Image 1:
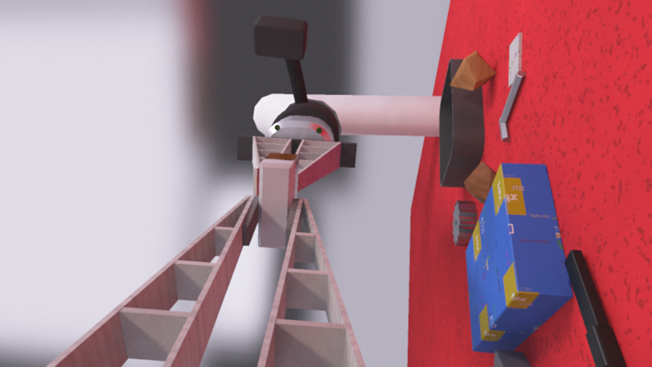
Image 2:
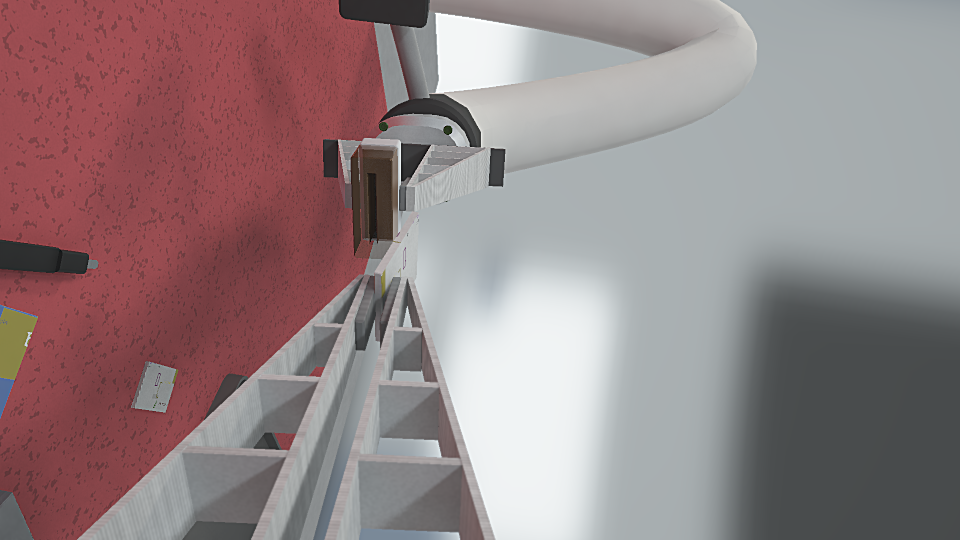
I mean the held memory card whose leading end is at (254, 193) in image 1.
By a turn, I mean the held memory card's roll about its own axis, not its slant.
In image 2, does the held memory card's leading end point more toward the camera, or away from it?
Away

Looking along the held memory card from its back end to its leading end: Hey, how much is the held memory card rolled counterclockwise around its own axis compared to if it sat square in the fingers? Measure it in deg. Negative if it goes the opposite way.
-2
